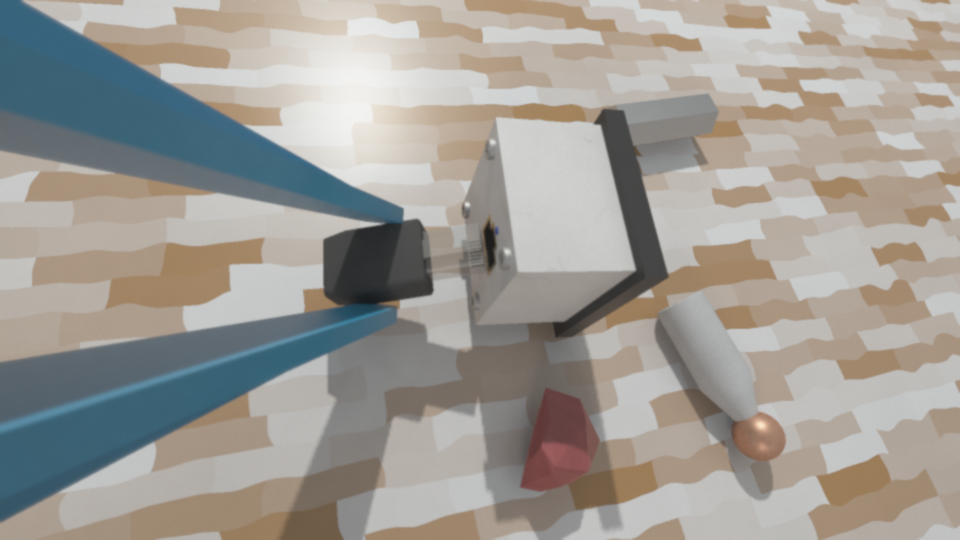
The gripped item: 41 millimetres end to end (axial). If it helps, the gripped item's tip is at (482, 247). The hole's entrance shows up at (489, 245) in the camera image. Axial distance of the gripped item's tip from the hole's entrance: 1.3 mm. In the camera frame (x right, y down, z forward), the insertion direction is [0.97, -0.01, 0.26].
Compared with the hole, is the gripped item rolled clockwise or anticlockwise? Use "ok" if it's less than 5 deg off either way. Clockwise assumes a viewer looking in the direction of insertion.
ok

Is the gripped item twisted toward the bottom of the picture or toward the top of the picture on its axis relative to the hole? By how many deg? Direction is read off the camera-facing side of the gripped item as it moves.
down, 1 deg

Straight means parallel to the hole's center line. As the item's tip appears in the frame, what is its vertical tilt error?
Tip tilted up

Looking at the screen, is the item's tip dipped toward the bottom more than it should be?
No

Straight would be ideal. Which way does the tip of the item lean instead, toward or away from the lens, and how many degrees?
Toward the lens, 18°
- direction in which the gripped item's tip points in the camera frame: [0.99, -0.16, -0.05]
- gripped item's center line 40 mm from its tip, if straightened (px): (321, 247)
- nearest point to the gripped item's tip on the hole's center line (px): (484, 245)
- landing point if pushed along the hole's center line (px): (487, 247)
